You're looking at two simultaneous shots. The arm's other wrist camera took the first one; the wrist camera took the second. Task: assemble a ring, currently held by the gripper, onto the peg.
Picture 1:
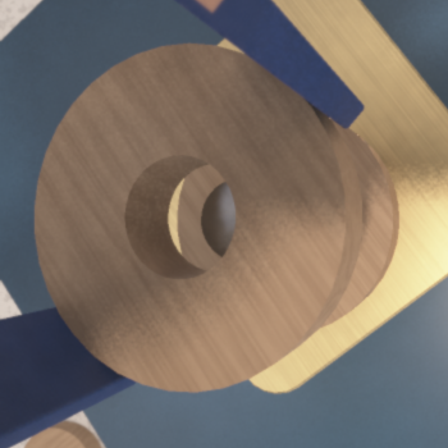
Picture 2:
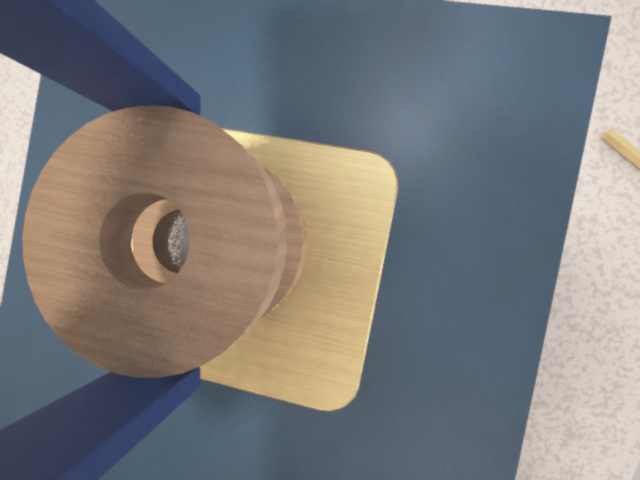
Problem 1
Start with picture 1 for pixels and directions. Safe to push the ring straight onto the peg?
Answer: Yes. It's lined up and straight, so slide it straight on.
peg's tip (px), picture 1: (238, 220)
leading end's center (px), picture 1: (216, 217)
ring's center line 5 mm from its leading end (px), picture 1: (194, 217)
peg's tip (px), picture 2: (182, 241)
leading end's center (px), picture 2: (170, 241)
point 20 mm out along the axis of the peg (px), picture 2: (108, 241)
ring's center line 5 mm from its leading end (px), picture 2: (154, 240)
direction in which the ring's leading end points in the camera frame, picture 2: [0.11, 0.01, 0.99]
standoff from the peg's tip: 5 mm
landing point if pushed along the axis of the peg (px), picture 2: (185, 241)
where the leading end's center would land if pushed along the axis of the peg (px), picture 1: (235, 217)
